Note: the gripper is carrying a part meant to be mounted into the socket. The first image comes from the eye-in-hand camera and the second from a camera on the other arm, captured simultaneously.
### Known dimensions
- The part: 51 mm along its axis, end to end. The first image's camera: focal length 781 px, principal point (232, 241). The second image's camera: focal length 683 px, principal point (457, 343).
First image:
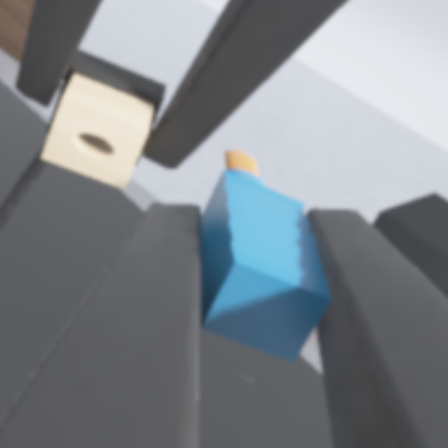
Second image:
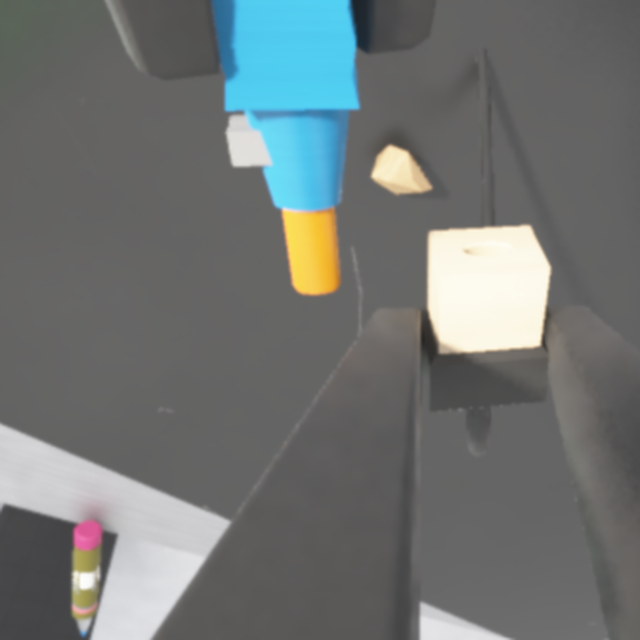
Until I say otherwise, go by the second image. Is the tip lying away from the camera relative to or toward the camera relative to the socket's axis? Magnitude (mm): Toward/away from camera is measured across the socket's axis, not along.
9.6 mm toward
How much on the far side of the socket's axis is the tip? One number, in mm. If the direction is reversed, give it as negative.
-9.6
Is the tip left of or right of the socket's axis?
Left
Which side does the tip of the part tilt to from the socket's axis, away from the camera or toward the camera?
Away
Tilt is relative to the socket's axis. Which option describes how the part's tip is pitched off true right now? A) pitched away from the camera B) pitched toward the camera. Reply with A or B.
A
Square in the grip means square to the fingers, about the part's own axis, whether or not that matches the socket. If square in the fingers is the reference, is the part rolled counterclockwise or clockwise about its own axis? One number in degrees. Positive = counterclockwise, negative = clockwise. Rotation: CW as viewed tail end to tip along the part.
-22
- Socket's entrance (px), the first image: (94, 145)
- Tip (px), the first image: (239, 157)
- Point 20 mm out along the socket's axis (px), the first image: (76, 197)
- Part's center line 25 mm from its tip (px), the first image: (249, 216)
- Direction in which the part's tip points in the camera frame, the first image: [-0.05, -0.43, 0.90]
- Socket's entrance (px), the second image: (487, 248)
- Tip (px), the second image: (317, 288)
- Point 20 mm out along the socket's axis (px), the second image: (496, 102)
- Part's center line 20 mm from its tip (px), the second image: (300, 135)
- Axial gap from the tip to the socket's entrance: 0.2 mm
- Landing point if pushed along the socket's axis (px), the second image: (318, 290)
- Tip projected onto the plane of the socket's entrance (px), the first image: (239, 156)
